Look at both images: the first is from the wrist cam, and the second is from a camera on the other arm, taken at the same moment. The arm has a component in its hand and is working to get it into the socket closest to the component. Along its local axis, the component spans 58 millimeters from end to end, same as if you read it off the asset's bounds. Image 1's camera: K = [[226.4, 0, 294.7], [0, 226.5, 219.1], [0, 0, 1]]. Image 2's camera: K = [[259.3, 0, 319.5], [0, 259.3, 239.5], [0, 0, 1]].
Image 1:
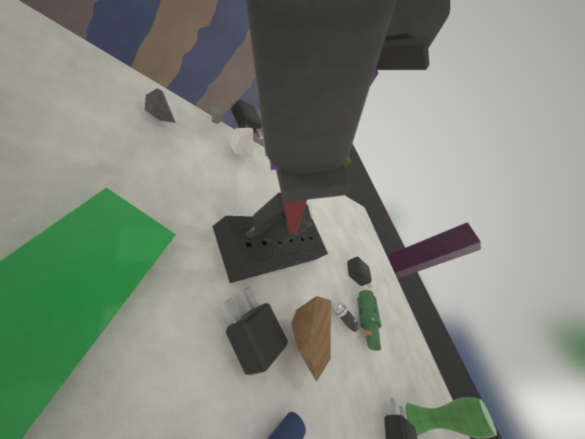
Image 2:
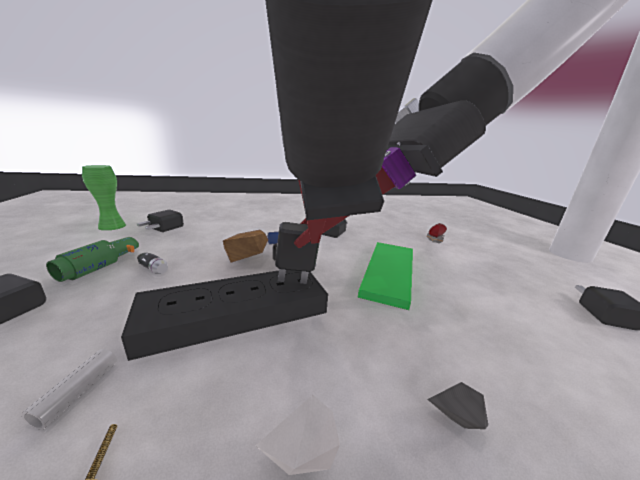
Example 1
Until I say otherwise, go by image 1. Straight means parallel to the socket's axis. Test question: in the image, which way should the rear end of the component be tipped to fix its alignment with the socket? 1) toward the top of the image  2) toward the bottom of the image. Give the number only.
2
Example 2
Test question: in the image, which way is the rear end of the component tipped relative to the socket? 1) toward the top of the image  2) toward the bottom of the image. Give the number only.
1
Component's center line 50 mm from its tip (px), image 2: (299, 235)
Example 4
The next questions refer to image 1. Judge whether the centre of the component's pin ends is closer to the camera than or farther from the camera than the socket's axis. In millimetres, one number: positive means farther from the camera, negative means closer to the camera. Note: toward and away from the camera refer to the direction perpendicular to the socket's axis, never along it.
+2.4
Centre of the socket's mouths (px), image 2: (291, 282)
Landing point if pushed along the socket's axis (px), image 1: (255, 239)
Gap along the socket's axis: 3.1 mm
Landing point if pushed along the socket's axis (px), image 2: (292, 284)
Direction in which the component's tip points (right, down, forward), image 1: [-0.67, 0.48, 0.57]
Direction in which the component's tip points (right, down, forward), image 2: [-0.17, 0.92, 0.35]
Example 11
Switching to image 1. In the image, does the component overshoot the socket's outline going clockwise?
Yes.
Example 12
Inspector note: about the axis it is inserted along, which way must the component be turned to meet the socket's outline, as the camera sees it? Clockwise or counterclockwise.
counterclockwise
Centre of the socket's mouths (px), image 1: (257, 243)
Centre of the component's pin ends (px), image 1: (257, 237)
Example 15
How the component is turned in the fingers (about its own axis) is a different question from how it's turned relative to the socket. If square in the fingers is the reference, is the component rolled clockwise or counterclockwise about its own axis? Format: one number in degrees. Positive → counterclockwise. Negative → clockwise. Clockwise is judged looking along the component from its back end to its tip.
0
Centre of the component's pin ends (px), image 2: (292, 282)
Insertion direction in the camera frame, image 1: [-0.74, 0.46, 0.49]
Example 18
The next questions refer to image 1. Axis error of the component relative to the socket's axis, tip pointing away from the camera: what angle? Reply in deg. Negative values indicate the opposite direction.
+5
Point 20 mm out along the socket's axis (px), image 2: (291, 264)
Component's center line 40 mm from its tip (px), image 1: (283, 218)
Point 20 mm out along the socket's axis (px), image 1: (270, 235)
